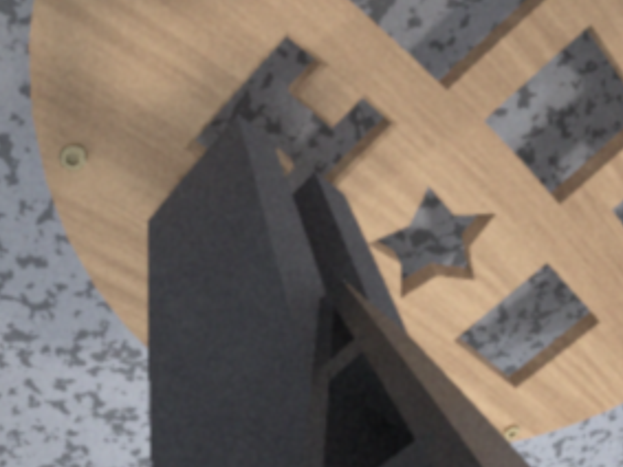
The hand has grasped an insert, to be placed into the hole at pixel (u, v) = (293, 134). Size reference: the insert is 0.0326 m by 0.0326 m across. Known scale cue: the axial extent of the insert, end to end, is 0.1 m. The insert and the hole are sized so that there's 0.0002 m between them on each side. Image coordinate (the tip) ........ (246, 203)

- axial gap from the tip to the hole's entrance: 3.2 mm
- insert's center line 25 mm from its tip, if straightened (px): (258, 263)
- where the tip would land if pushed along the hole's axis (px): (244, 196)

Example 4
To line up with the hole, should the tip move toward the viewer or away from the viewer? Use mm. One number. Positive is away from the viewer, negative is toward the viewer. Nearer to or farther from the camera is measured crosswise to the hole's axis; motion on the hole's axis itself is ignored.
-12.4

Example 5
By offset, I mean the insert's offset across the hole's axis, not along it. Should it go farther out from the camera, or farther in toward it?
Farther in toward the camera, 12.4 mm.
